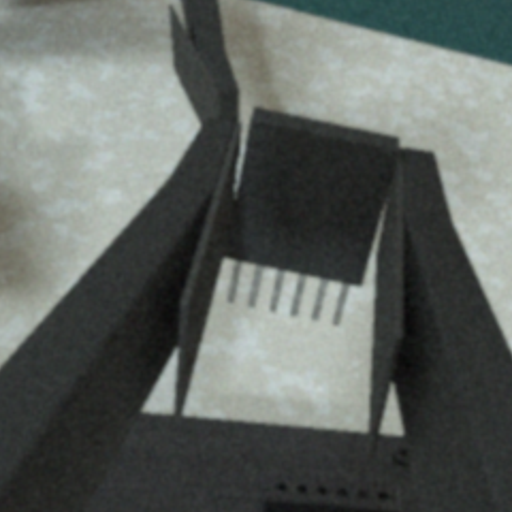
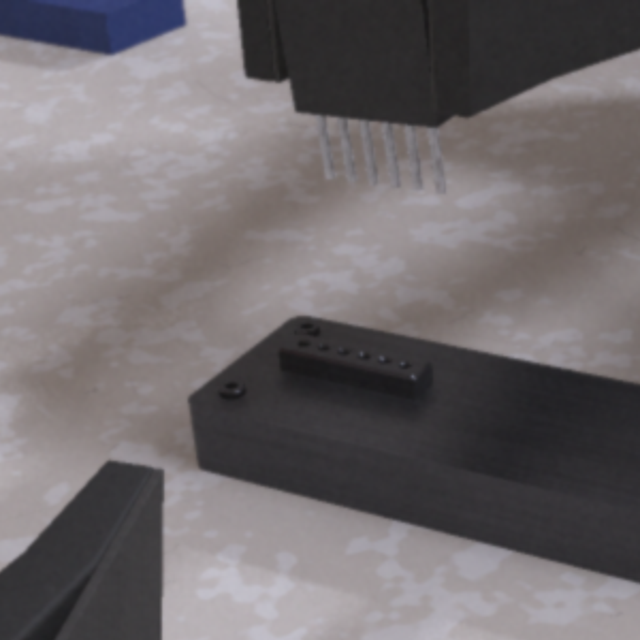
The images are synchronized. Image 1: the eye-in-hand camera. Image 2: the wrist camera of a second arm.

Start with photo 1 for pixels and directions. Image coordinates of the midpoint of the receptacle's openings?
x=332, y=490
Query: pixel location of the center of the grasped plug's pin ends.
x=283, y=312
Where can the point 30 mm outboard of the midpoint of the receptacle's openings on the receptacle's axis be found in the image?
x=359, y=363
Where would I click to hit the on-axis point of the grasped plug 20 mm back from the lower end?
x=307, y=208
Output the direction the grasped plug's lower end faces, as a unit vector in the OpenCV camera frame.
[-0.18, 0.85, 0.50]
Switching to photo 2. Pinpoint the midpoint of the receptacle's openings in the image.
x=354, y=354
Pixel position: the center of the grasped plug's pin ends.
x=384, y=184
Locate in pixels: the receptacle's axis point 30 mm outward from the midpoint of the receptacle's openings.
x=339, y=157
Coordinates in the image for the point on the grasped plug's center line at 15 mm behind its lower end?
x=367, y=69
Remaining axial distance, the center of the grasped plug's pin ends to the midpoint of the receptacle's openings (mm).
31.2 mm
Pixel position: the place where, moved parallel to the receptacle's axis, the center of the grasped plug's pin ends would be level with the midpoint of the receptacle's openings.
x=396, y=397
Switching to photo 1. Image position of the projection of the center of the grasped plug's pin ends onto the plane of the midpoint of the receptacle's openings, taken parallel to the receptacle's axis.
x=263, y=443
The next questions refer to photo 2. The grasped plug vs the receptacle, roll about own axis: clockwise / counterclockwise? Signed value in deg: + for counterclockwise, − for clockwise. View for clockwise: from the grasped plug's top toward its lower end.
-5.3
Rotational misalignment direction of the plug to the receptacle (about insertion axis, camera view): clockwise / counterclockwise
clockwise
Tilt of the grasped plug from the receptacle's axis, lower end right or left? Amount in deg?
5.1° right
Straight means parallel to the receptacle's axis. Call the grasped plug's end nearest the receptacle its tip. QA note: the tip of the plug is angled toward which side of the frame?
Right
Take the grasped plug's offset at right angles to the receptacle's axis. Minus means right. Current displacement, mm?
-5.8 mm
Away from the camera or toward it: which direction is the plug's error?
Toward the camera.
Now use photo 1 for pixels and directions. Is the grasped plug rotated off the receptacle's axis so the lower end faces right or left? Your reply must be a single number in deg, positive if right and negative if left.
-3.7
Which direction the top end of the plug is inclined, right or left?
It is inclined to the right.
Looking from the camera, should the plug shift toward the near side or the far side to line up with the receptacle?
Near side
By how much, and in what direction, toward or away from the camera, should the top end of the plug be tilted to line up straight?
3.6° toward the camera
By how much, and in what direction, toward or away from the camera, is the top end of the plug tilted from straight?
3.6° away from the camera
